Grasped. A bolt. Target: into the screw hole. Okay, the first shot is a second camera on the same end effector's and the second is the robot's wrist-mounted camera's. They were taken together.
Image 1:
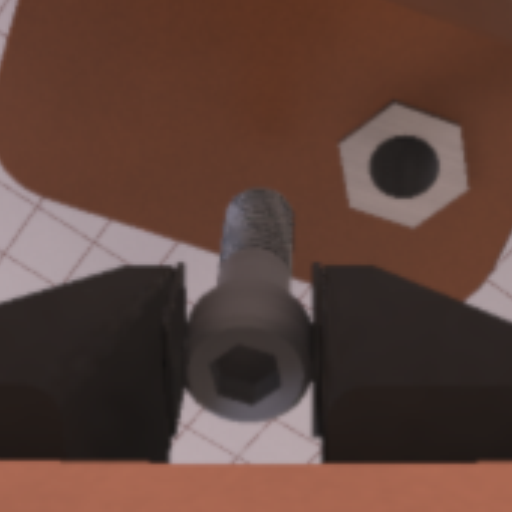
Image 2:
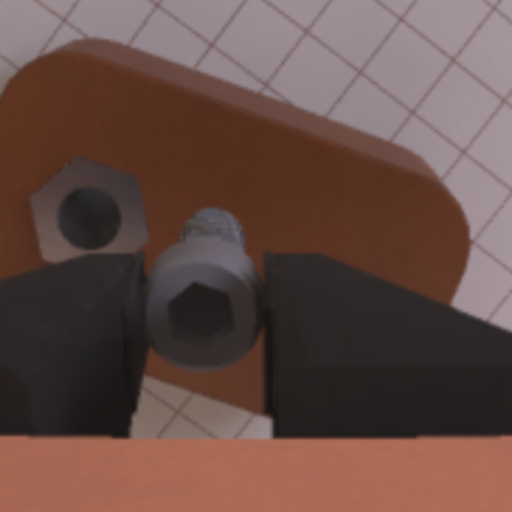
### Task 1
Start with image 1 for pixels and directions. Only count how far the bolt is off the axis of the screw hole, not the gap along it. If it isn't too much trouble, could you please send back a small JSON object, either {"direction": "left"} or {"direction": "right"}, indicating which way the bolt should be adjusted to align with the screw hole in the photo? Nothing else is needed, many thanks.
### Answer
{"direction": "right"}

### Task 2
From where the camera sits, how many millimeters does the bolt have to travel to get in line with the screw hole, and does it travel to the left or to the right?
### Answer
17.2 mm, to the right
